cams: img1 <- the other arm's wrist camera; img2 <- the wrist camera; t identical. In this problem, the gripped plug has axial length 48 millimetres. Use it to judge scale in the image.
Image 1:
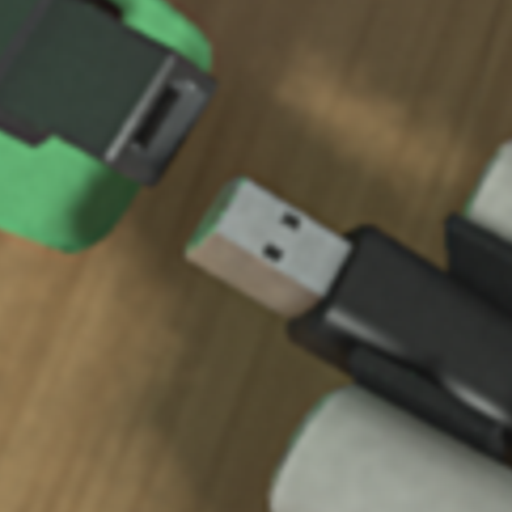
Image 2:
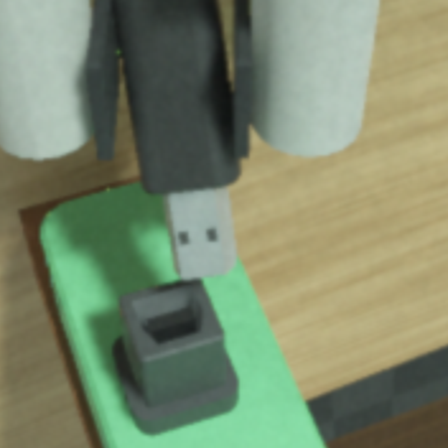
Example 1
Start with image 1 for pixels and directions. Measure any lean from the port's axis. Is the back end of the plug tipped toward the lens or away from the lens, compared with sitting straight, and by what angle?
Away from the lens, 32°
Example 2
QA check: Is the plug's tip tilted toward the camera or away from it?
The tip is tilted 32° toward the camera.
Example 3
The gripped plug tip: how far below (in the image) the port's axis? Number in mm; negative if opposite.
5
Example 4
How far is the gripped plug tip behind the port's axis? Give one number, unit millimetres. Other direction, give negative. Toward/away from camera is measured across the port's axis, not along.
0
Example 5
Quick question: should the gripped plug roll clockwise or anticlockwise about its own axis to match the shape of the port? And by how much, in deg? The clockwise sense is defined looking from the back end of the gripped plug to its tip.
Anticlockwise, 19 degrees
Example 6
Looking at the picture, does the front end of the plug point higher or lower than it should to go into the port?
higher
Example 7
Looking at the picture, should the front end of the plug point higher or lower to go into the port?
lower
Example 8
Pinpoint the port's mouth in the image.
(166, 122)
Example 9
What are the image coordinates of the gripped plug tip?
(215, 211)
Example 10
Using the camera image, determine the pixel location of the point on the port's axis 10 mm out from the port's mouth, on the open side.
(256, 170)
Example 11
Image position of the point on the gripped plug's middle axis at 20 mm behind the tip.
(393, 321)
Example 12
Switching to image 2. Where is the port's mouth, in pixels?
(170, 315)
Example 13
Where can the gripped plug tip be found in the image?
(205, 267)
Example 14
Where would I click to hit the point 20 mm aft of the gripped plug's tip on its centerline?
(183, 118)
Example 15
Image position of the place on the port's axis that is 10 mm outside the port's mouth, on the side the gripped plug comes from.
(167, 271)
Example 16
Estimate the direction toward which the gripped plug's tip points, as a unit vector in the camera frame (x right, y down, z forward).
[0.13, 0.84, 0.52]
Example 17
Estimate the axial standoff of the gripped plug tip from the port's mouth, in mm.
9 mm
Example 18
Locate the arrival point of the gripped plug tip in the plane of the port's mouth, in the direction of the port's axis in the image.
(206, 306)
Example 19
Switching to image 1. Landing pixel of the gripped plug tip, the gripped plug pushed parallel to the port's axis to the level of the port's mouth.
(136, 168)
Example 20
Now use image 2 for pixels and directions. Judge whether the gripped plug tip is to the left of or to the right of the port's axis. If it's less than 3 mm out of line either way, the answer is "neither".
Right
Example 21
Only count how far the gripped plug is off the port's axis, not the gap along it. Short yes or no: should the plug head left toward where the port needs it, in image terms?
Yes
